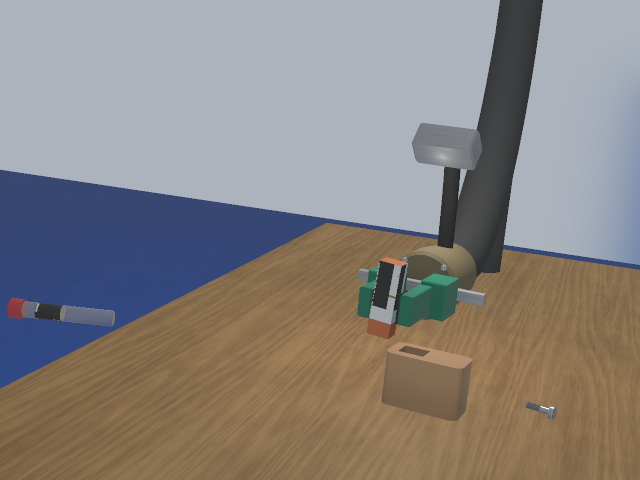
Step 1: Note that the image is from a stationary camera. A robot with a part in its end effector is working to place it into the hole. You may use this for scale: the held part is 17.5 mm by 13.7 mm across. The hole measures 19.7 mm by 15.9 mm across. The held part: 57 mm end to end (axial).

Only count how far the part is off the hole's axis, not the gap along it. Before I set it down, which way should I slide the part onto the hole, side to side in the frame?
Right
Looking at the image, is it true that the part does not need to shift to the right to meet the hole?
No
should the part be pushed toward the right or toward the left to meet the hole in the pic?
toward the right
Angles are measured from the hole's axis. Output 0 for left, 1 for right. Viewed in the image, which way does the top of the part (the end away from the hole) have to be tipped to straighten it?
0
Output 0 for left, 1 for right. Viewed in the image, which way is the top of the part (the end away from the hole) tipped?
1
